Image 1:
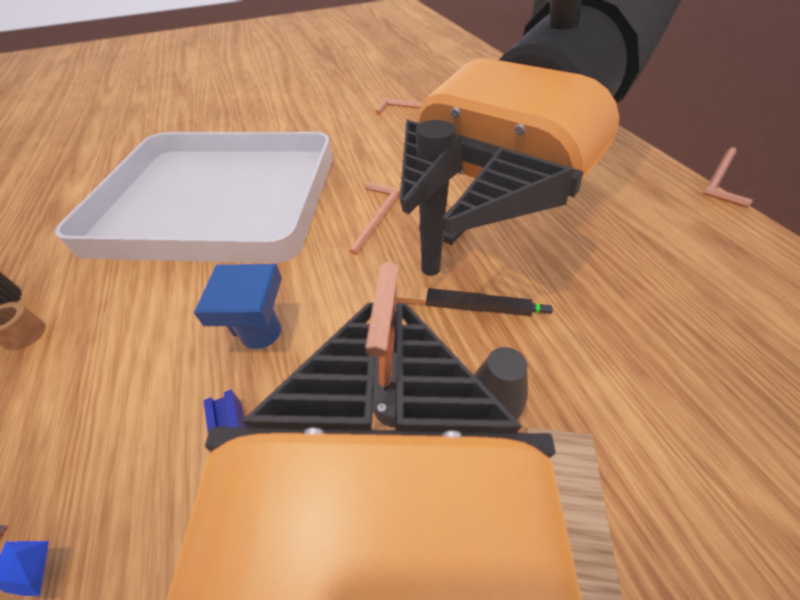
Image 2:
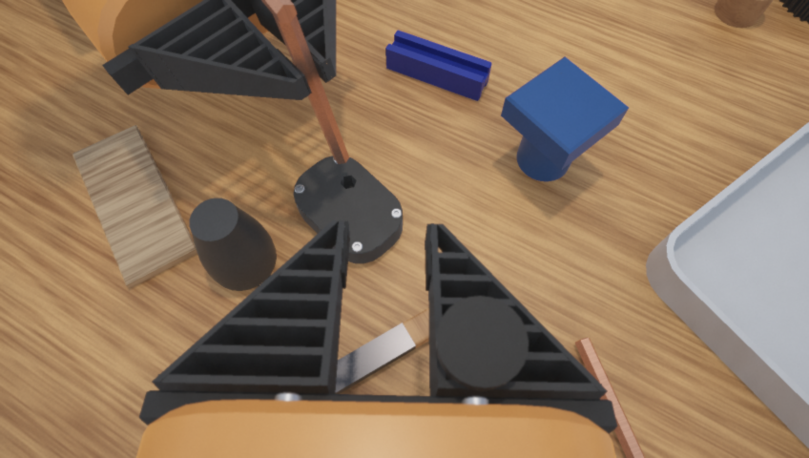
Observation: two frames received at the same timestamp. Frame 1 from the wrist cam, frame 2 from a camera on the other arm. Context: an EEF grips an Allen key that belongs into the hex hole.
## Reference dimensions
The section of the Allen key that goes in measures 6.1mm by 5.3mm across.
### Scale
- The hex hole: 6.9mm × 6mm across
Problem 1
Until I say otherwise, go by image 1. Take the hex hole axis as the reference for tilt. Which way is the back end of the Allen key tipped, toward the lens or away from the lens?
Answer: Toward the lens
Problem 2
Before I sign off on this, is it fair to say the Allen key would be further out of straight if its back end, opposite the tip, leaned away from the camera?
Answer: No
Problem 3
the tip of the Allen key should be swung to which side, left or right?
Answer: right
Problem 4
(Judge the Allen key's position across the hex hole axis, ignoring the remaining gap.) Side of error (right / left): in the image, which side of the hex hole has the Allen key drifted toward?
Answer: Left
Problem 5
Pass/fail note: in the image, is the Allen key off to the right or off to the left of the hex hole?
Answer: Off to the left
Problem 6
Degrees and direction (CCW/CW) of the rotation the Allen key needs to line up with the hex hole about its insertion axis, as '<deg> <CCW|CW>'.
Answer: 10 CCW
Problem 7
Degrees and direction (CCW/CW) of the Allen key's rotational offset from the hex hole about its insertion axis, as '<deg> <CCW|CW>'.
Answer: 10 CW
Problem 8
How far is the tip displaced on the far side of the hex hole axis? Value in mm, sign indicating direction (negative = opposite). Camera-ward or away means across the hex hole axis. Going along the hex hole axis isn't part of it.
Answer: -4
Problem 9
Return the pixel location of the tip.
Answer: (384, 381)
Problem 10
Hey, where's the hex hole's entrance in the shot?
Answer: (389, 386)
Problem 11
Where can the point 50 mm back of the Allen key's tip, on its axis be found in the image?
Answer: (386, 321)
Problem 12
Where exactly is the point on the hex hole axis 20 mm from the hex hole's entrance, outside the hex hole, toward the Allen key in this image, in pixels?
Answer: (386, 364)
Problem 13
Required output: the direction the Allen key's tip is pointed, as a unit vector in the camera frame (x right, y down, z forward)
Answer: [-0.04, 0.59, 0.80]
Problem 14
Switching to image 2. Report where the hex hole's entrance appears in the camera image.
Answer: (348, 182)
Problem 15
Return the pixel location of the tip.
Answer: (342, 158)
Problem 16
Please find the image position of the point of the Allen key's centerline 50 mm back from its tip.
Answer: (307, 71)
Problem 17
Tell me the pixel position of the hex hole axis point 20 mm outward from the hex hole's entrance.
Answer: (343, 155)
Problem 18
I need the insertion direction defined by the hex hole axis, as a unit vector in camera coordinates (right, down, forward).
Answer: [0.00, 0.44, 0.90]
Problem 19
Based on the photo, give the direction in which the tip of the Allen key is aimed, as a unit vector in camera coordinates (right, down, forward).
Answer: [0.11, 0.44, 0.89]
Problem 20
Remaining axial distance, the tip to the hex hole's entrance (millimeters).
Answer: 12 mm
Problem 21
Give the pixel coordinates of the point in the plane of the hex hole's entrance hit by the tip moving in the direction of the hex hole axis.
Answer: (345, 174)
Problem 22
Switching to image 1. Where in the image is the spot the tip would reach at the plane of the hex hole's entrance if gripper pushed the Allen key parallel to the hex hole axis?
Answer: (386, 393)
